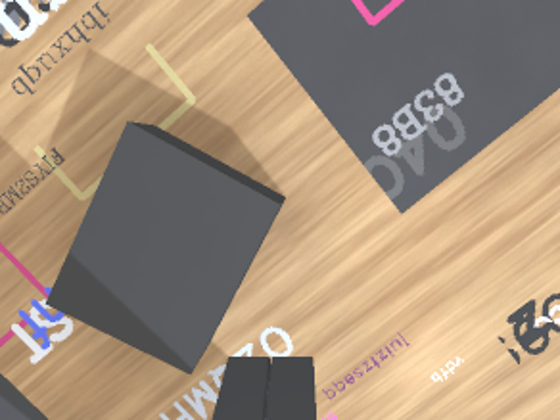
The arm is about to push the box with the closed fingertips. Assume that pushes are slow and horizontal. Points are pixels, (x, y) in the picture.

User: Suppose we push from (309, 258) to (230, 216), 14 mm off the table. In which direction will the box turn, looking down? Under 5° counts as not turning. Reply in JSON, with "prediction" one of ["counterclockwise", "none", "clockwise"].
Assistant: {"prediction": "counterclockwise"}

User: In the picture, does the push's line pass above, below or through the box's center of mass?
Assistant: Above it

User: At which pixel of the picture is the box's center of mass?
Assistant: (172, 247)

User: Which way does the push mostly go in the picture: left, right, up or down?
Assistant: left
